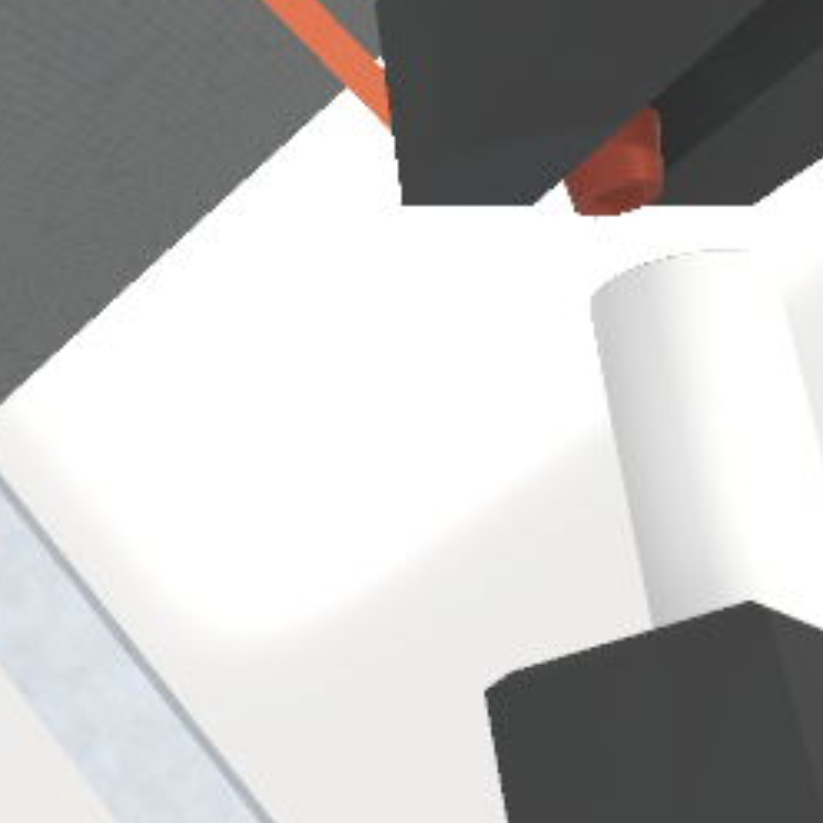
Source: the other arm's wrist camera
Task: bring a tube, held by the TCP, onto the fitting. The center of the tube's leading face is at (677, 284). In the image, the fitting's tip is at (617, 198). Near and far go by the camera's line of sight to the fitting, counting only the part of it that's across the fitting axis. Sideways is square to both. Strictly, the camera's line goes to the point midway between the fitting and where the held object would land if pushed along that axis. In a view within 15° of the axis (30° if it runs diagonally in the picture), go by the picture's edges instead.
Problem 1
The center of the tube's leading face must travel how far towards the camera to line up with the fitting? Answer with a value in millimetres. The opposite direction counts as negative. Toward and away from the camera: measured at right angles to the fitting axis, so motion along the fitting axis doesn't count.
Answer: +5
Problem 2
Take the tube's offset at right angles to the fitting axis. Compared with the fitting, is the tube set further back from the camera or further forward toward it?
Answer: Further back
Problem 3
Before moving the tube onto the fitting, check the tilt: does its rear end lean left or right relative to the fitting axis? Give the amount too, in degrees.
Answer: 0.6° left
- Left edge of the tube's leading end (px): (588, 304)
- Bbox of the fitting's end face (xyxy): [574, 178, 662, 218]
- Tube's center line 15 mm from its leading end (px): (715, 452)
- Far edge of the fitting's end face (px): (621, 214)
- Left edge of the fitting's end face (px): (574, 210)
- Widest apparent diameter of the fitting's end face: 91 px
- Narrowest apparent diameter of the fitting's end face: 33 px
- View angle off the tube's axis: 67.6°
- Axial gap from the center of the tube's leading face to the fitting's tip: 7 mm
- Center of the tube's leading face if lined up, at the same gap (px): (634, 271)
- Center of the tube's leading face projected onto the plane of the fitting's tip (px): (660, 212)
